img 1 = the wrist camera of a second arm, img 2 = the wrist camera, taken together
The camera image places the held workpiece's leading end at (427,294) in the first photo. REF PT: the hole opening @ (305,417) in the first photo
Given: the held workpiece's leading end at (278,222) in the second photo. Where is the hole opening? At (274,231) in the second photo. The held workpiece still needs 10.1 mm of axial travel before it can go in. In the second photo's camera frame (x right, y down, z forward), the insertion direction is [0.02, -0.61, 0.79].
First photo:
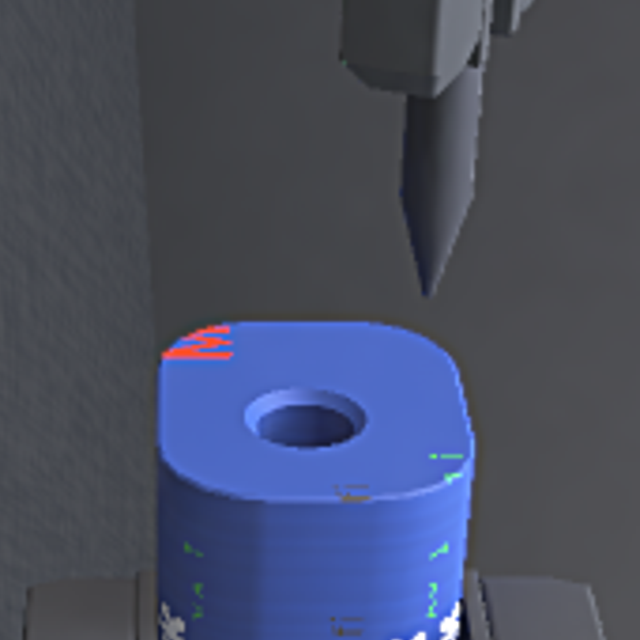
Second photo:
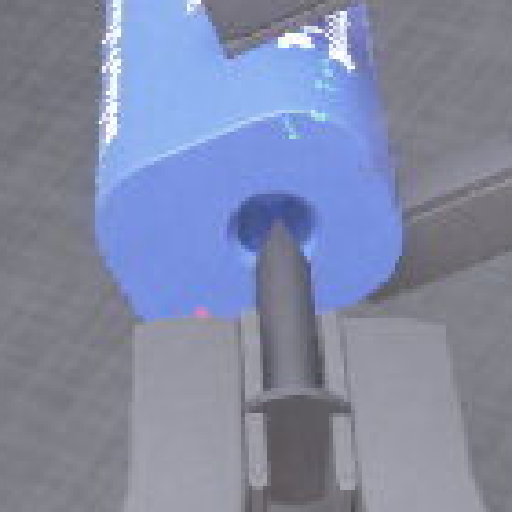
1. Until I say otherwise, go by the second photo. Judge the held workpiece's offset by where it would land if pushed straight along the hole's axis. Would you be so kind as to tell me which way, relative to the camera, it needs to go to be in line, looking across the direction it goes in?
Away from the camera
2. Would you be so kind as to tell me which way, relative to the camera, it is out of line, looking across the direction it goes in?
Toward the camera
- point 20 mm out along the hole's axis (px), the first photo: (317,122)
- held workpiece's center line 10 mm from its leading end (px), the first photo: (440,138)
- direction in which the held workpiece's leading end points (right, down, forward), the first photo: [0.01, 0.82, 0.57]
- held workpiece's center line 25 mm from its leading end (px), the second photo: (293,425)
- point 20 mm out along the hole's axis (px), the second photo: (284,378)
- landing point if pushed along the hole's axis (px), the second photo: (273,154)
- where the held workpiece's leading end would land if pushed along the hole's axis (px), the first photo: (417,439)
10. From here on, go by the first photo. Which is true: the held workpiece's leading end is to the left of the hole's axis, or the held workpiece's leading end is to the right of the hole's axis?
right
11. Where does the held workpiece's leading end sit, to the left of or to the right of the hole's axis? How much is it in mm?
right, 7 mm
